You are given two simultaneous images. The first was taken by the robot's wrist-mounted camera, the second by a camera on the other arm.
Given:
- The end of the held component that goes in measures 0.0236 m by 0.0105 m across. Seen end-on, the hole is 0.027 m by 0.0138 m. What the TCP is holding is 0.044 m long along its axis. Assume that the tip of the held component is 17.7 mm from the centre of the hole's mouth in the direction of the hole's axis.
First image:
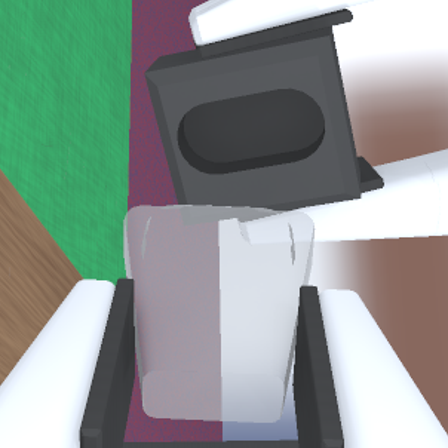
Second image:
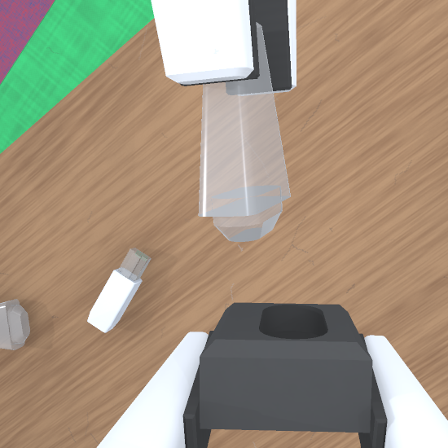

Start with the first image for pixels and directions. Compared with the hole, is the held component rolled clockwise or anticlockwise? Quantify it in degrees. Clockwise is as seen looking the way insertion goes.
clockwise, 15°
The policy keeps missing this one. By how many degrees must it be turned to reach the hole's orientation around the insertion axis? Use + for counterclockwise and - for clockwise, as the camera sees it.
15°
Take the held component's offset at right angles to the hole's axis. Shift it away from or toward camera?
Toward
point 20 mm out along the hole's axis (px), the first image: [236, 171]
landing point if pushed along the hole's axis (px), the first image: [233, 185]
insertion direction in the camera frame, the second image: [-0.01, 0.99, 0.11]
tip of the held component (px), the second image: [251, 234]
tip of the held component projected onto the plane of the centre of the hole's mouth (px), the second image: [250, 312]
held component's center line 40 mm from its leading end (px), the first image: [213, 376]
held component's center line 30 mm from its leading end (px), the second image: [240, 92]
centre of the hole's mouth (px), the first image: [249, 132]
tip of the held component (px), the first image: [219, 224]
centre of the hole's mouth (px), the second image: [293, 319]
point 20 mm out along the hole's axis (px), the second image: [294, 226]
